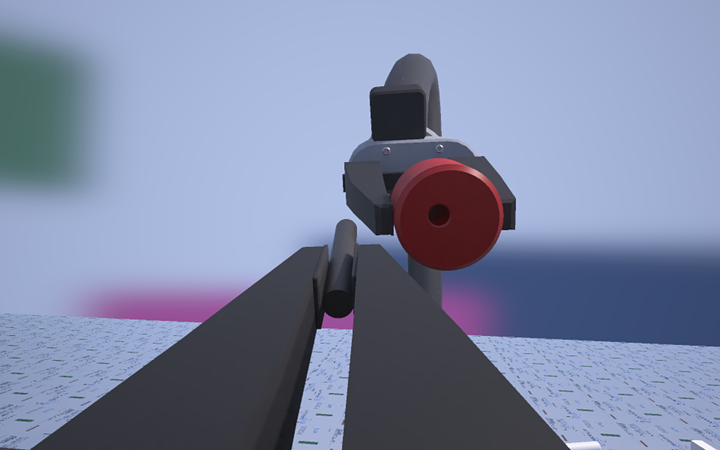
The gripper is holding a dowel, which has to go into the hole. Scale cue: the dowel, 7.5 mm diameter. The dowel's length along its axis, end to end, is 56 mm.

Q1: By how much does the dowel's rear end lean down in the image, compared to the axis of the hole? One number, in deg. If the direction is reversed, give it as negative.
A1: 6
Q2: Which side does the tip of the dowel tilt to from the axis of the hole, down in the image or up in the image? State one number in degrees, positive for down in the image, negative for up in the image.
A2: -6
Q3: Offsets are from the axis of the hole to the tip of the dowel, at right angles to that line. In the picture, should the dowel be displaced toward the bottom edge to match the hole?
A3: No
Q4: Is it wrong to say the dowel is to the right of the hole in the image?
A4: Yes
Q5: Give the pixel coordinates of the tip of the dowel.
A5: x=346, y=229
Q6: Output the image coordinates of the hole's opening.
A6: x=439, y=215
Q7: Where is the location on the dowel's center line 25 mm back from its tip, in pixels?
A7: x=343, y=255
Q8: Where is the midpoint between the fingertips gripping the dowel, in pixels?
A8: x=342, y=264
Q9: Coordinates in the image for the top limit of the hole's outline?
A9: x=439, y=205
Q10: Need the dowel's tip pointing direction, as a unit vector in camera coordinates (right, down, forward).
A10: [0.01, -0.31, 0.95]
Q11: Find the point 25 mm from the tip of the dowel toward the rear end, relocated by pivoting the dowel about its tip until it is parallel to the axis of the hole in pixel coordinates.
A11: x=343, y=247
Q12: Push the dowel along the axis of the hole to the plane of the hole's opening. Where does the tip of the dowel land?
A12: x=347, y=223
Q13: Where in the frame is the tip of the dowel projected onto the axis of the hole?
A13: x=443, y=221
